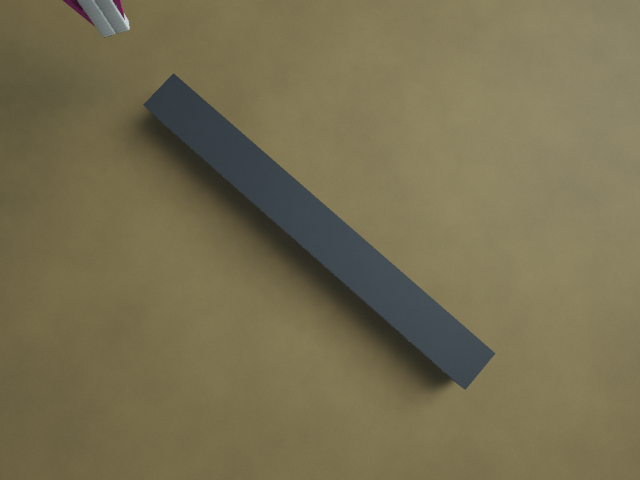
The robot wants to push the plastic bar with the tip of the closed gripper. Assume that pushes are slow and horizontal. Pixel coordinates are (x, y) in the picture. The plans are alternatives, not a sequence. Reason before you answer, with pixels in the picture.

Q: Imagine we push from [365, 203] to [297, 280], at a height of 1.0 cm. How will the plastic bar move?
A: Center of mass: [313, 227]
Looking along the push, its line passes 1.3 cm left of the center of mass.
Pushing on the left turns it clockwise.
Answer: It slides, and turns clockwise by about 20° (seen from above).

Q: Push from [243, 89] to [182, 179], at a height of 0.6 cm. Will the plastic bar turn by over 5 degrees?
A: Center of mass: [313, 227]
Looking along the push, its line passes 8.0 cm right of the center of mass.
Pushing on the right turns it counterclockwise.
Answer: Yes.

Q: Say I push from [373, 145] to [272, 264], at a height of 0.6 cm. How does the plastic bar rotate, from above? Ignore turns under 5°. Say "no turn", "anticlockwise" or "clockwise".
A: Center of mass: [313, 227]
Looking along the push, its line passes 0.5 cm right of the center of mass.
Pushing on the right turns it counterclockwise.
Answer: anticlockwise
